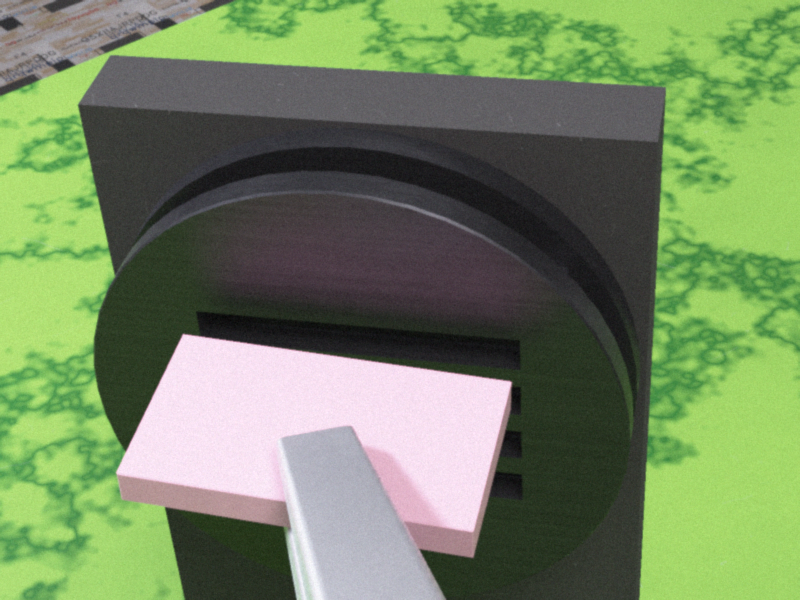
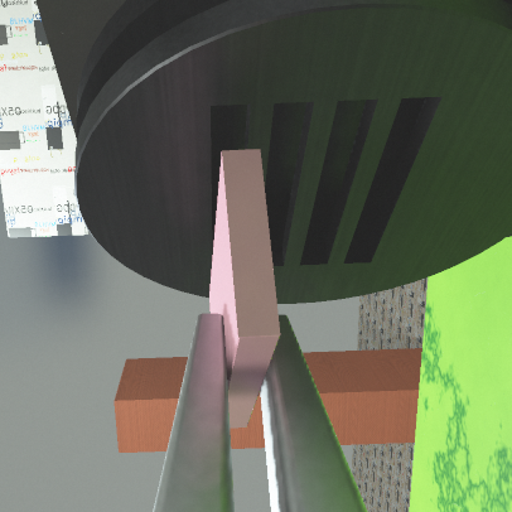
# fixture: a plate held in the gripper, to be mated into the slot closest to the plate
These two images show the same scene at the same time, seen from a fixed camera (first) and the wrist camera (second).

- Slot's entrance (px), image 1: [356, 340]
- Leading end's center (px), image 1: [345, 370]
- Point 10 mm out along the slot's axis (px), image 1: [343, 375]
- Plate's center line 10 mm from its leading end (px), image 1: [331, 409]
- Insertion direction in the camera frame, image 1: [0.20, -0.63, 0.75]
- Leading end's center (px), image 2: [229, 236]
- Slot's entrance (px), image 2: [228, 201]
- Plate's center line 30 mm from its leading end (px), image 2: [241, 368]
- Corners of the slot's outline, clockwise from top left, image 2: [210, 105], [250, 104], [240, 267], [212, 268]
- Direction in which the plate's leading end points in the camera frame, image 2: [-0.07, -0.95, 0.30]
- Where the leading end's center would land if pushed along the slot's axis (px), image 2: [228, 201]
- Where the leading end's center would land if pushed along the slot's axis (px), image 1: [356, 340]
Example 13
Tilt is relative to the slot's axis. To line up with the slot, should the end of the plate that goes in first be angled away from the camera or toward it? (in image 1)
away
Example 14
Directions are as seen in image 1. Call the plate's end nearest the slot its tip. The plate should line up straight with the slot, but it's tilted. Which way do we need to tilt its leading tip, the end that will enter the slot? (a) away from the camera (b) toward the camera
a
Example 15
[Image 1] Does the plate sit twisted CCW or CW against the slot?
It sits twisted 2.6° CW.
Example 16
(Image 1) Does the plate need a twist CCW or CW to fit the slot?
It needs a 2.6° twist CCW.
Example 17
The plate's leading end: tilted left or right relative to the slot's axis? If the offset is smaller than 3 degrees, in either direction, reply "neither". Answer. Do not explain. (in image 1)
neither
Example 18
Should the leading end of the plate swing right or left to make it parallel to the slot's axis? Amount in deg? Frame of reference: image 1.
Left, 0.6 degrees
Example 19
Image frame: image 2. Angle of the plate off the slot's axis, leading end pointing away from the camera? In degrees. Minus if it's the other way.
-1.4
